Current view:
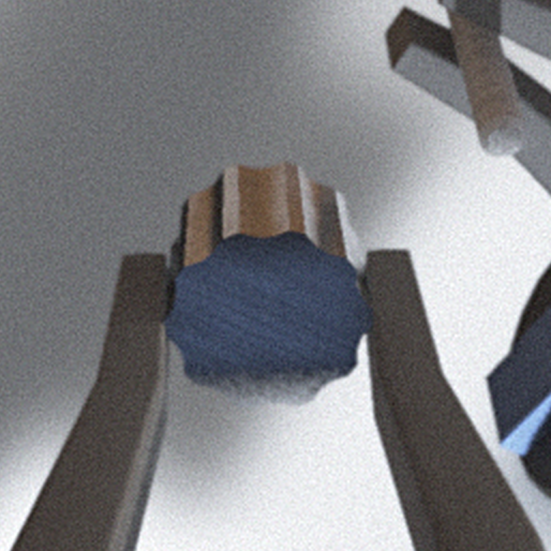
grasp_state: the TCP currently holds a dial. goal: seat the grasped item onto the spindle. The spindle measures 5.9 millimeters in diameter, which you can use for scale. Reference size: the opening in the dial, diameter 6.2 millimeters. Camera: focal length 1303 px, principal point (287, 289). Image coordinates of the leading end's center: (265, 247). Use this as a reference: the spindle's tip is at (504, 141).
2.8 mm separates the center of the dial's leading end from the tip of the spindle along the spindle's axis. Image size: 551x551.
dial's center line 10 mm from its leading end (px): (267, 285)
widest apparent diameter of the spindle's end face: 35 px
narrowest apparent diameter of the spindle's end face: 28 px
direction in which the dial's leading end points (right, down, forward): [-0.04, -0.47, 0.88]
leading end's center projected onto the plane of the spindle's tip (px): (264, 232)

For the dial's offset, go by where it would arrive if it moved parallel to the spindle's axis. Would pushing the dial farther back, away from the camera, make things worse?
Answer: Yes

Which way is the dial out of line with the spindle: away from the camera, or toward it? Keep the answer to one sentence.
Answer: It is out of line away from the camera.

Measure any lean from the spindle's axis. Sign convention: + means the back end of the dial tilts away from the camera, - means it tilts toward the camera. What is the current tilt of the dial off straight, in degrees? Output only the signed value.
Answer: -13.6

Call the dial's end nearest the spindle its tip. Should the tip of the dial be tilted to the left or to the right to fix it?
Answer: The tip should be tilted to the right.

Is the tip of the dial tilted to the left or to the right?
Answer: The tip is tilted to the left.
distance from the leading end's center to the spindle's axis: 31.2 mm
